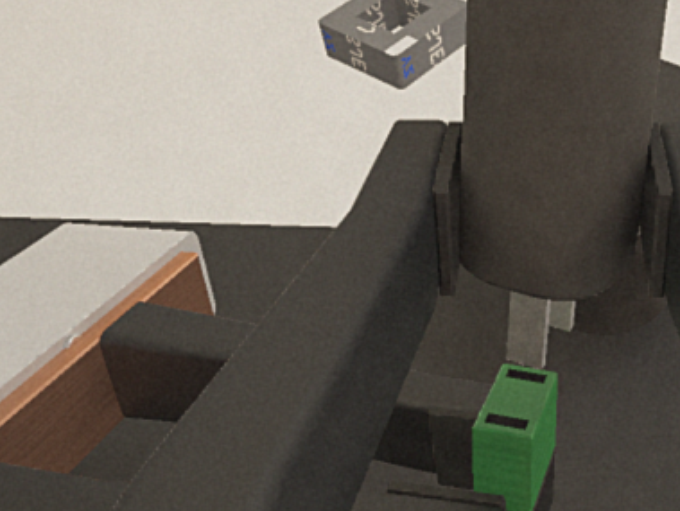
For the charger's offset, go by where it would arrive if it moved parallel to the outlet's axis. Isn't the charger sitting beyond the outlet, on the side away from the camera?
No
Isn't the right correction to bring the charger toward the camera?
No
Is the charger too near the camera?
Yes
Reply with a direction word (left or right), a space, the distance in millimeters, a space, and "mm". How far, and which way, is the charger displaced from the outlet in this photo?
right 3.9 mm
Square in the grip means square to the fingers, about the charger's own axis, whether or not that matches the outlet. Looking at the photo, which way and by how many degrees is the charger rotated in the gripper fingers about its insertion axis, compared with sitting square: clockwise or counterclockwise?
clockwise, 22°
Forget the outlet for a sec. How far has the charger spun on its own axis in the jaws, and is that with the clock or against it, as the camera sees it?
22 degrees with the clock
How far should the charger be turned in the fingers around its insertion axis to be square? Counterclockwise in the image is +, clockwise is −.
22°
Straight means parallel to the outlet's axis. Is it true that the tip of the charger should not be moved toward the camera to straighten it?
Yes
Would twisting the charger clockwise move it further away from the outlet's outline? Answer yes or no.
Yes
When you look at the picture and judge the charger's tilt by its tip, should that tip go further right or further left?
The tip should go further right.
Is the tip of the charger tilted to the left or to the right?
The tip is tilted to the left.
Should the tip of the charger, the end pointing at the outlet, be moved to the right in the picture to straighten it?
Yes
